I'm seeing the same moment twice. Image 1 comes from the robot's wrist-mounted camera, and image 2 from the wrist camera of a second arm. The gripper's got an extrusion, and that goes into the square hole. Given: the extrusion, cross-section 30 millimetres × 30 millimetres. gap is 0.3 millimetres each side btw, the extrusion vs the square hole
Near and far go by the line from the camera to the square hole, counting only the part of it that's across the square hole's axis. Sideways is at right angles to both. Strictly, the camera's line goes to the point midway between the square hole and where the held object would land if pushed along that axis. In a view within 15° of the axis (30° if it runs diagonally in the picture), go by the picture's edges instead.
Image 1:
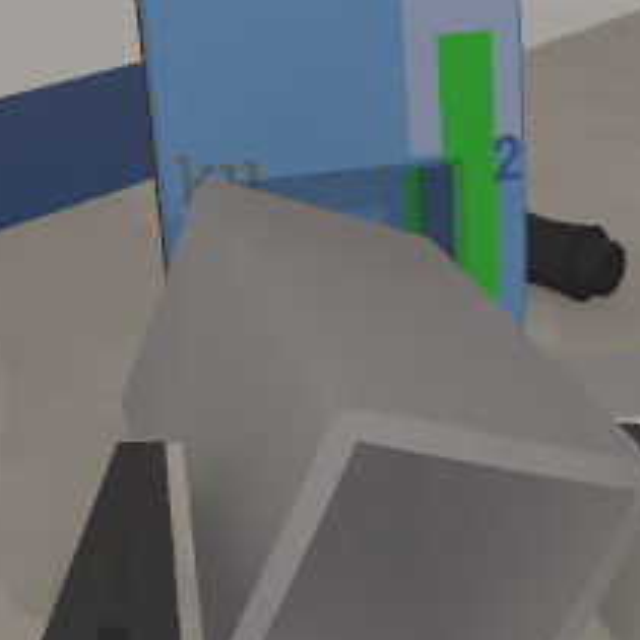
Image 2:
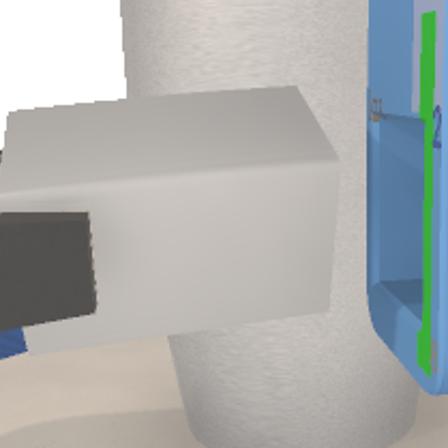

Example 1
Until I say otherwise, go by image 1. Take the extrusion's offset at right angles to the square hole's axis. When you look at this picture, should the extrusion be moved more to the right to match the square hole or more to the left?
right

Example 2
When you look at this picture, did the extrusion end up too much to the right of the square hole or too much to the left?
left

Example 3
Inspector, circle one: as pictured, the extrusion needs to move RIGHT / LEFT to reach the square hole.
Right

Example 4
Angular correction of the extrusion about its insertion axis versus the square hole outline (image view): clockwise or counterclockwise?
counterclockwise

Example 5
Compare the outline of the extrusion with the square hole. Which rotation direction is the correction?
Counterclockwise

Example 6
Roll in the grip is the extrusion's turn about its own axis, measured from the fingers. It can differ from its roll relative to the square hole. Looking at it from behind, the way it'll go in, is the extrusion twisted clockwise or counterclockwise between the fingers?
clockwise

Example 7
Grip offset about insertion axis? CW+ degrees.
+18°

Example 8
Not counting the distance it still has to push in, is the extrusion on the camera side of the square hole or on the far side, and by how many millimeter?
On the camera side, 5 mm.

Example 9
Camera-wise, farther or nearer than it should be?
Nearer

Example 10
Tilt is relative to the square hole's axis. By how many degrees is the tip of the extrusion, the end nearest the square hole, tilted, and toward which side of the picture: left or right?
5° to the left

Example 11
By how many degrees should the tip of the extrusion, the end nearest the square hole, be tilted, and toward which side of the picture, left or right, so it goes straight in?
5° to the right

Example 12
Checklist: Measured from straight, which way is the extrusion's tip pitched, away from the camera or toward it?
The tip is pitched 4° toward the camera.

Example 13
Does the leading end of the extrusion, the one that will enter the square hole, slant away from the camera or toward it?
toward

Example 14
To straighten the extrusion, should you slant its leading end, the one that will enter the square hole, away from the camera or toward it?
away
